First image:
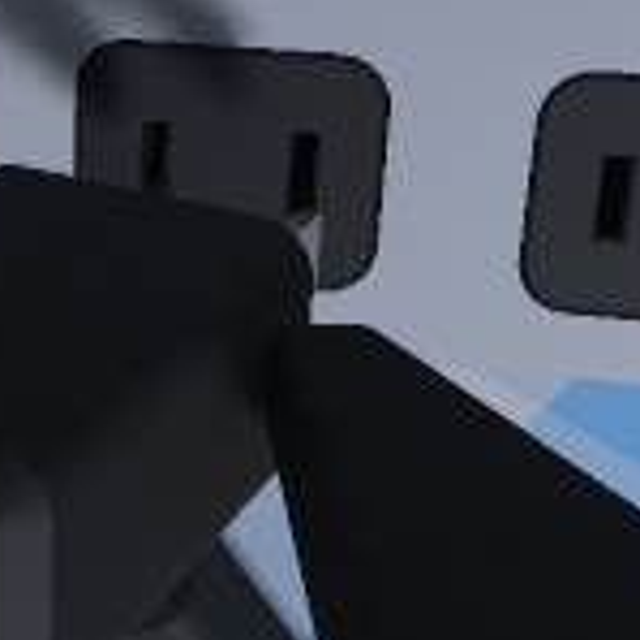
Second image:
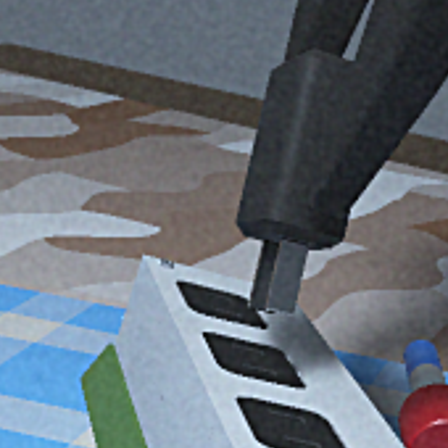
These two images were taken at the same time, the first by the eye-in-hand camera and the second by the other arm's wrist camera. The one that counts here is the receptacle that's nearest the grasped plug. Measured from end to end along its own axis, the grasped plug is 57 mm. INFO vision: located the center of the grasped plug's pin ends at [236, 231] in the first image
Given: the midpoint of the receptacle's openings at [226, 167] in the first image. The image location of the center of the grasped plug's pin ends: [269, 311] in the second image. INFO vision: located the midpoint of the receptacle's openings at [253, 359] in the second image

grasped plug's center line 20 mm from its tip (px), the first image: [121, 323]
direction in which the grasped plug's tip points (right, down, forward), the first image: [0.51, -0.33, 0.80]
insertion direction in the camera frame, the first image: [0.20, -0.38, 0.90]
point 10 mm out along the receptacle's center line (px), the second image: [267, 319]
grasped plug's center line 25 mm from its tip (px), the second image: [294, 203]
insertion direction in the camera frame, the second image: [-0.33, 0.91, 0.23]
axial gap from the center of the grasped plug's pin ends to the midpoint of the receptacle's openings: 0.0123 m
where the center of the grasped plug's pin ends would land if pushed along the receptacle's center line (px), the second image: [252, 362]
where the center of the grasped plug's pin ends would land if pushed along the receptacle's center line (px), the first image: [249, 177]
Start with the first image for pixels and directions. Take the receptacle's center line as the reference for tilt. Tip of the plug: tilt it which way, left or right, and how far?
18.2° to the left
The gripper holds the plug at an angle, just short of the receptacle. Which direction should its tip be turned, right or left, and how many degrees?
Left, 18.2 degrees
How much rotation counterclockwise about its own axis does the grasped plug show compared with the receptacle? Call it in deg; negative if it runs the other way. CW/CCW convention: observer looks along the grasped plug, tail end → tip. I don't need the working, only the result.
0.1
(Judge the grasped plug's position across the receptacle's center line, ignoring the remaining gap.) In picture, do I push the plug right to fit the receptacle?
No
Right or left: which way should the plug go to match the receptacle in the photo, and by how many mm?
Left, 2.1 mm
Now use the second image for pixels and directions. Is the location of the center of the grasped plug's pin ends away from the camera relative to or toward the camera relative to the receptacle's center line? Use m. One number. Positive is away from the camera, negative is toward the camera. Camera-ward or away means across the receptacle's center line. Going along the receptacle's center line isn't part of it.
-0.0022
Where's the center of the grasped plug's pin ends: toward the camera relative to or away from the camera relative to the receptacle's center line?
toward
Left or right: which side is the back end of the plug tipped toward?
Left
